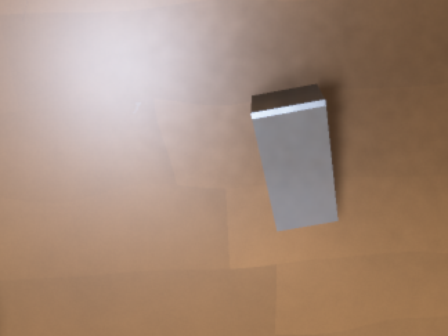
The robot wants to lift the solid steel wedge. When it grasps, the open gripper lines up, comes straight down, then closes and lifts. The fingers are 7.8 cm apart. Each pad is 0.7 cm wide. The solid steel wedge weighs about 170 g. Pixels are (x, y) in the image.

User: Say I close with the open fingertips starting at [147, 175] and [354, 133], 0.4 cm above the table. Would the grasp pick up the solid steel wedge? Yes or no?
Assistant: Yes
